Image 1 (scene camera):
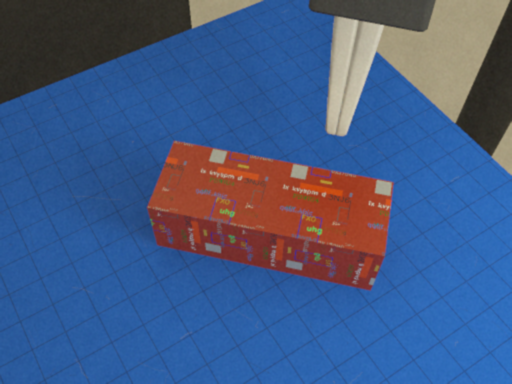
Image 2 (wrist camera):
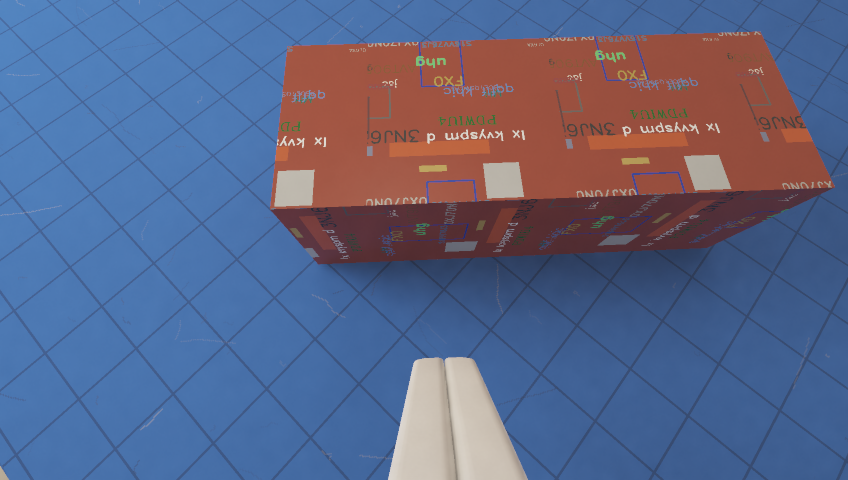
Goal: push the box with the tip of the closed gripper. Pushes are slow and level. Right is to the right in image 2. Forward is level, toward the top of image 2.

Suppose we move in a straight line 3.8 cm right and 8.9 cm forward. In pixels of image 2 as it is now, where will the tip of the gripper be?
(555, 84)

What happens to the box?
It slides along with almost no turn.

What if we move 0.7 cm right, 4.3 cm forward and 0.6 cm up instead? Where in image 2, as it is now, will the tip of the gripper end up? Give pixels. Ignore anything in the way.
(467, 202)

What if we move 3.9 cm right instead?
(601, 371)

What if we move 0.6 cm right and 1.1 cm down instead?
(465, 372)

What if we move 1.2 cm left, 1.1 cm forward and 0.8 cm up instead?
(395, 322)

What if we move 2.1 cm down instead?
(440, 373)
